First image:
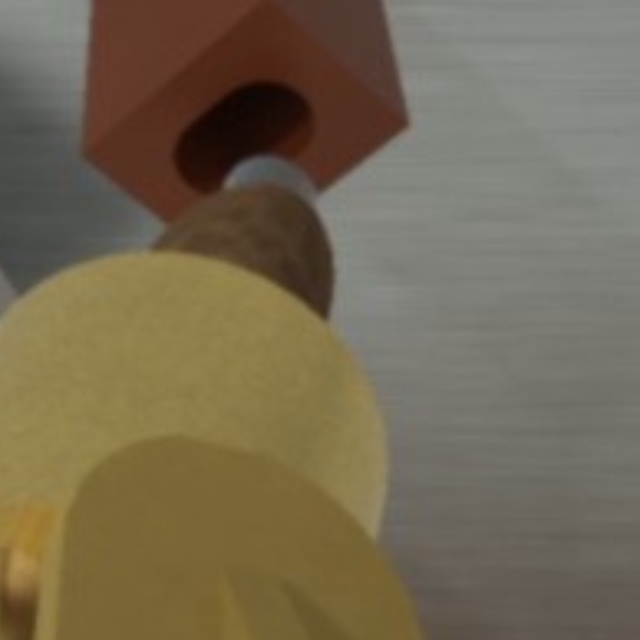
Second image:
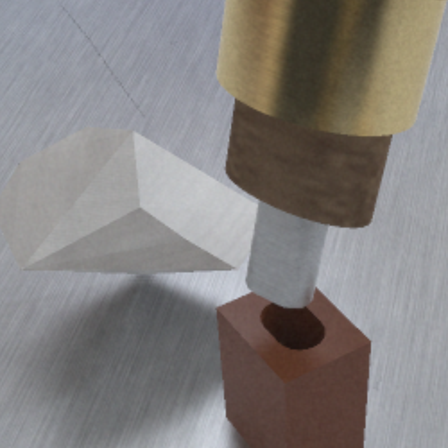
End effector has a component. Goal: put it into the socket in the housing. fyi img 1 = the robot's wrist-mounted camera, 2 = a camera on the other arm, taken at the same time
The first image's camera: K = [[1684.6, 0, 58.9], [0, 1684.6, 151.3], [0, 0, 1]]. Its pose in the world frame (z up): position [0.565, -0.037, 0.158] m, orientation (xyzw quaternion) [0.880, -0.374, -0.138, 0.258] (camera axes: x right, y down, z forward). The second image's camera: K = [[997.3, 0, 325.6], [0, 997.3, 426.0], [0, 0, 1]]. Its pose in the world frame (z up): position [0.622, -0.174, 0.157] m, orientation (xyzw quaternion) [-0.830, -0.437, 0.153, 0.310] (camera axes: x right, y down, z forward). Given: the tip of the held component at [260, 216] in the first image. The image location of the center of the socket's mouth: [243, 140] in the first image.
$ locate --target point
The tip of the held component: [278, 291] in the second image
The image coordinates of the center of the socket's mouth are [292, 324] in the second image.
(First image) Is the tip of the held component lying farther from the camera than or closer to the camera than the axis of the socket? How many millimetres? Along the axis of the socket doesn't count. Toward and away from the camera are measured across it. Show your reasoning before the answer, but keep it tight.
The first image: tip at [260, 216], socket at [243, 140]
The second image: tip at [278, 291], socket at [292, 324]
Let g be the gap along the axis, d the offset away from the first image's camera, and s the offset to the right in the first image
s ≈ 0.9 mm
In the first image it looks 6.6 mm out along the axis: 0.55 g + 0.83 d = 6.6
In the second image it looks 5.7 mm out along the axis: 0.72 g + 0.08 d - 0.69 s = 5.7
Solving: g = 8.5 mm, d = 2.3 mm
Final answer: 2.3 mm farther
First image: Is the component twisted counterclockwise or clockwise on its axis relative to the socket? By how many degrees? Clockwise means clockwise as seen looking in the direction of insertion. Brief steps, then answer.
Across its tip, its midline runs from [220, 196] to [300, 236]
Matched to the socket, that would run from [230, 185] to [289, 248]
So it's rolled about 23° counterclockwise
Final answer: 23 degrees counterclockwise
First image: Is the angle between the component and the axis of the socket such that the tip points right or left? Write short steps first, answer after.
Tip at [260, 216]
30 mm back along its center line: [184, 409]
If it were straight, that would be at [280, 463]
The difference has a component of 91.3 px left
At about 14.08 px/mm, that's 91.3 / 14.08 = 6.5 mm
Its back end leans asin(6.5 / 30) = 13° that way, so its tip points right
Final answer: right
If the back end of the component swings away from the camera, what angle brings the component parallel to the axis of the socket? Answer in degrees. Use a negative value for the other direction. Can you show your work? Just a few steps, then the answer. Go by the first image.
Tip at [260, 216]
30 mm back along its center line: [184, 409]
If it were straight, that would be at [280, 463]
The difference has a component of 49.6 px closer to the camera
At about 10.33 px/mm, that's 49.6 / 10.33 = 4.8 mm
Its back end leans asin(4.8 / 30) = 9° that way, so its tip points farther from the camera
Final answer: +9
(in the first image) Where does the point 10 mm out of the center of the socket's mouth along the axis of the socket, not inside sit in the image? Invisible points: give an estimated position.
[248, 205]
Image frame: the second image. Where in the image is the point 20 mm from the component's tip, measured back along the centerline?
[298, 186]
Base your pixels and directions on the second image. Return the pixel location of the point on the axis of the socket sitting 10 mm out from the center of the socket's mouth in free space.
[292, 282]
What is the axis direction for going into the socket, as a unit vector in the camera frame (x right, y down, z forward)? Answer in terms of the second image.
[-0.02, 0.65, 0.76]
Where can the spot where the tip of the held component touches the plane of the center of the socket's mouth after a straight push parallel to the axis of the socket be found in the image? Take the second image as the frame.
[279, 327]
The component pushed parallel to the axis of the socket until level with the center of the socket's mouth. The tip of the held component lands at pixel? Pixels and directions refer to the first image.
[255, 161]
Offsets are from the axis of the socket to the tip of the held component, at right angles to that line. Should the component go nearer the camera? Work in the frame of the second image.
No
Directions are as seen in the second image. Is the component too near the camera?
Yes
